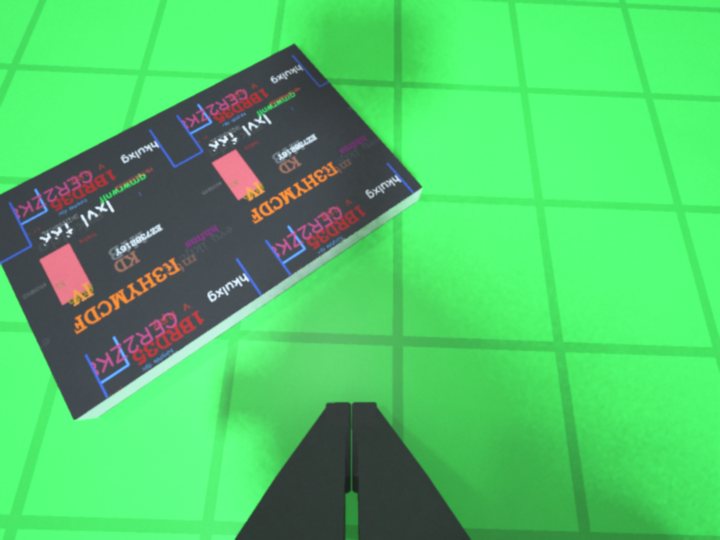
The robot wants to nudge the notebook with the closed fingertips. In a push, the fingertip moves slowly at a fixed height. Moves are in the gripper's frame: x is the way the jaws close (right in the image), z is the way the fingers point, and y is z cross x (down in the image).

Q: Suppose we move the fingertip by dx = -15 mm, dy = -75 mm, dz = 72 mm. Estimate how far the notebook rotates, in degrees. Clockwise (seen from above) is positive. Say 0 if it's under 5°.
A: -34

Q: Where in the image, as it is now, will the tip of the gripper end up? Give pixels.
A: [314, 136]

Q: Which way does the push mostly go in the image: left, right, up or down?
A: up

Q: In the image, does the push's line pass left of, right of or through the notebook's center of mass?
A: Right of it

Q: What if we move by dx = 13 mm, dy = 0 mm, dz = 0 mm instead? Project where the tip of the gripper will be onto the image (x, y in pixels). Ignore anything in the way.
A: [393, 409]

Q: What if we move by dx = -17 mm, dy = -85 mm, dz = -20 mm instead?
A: [243, 121]
